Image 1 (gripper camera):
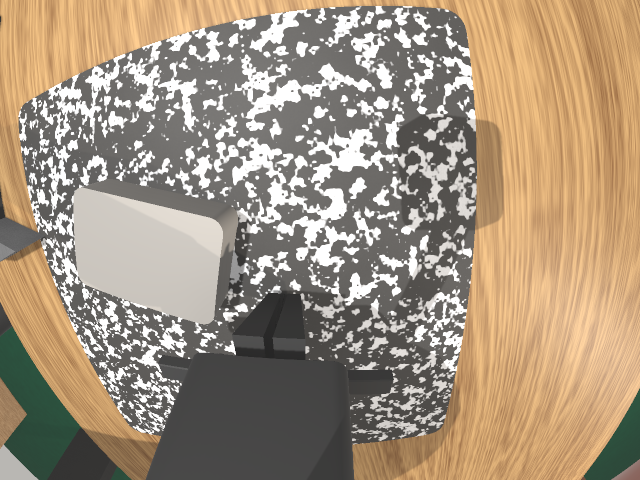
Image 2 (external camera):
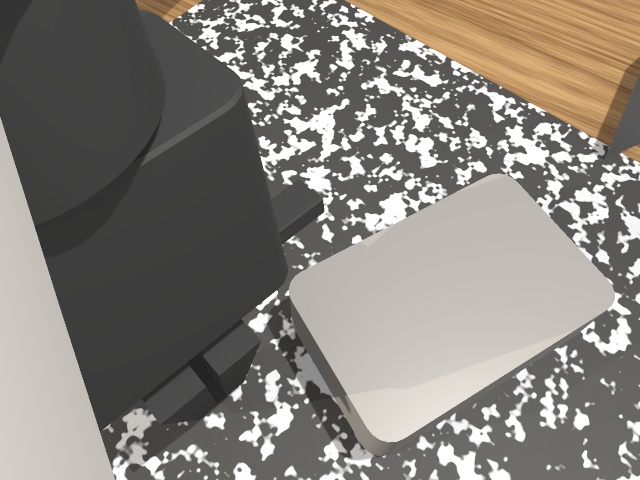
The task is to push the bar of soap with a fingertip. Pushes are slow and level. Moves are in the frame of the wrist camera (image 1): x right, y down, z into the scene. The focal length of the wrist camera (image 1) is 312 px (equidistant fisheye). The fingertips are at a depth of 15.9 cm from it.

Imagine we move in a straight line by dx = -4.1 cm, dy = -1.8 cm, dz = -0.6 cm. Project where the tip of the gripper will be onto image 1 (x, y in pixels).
(205, 265)

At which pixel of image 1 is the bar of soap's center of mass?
(149, 247)

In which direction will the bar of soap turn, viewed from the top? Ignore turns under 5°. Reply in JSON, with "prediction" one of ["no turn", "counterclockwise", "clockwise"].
{"prediction": "no turn"}
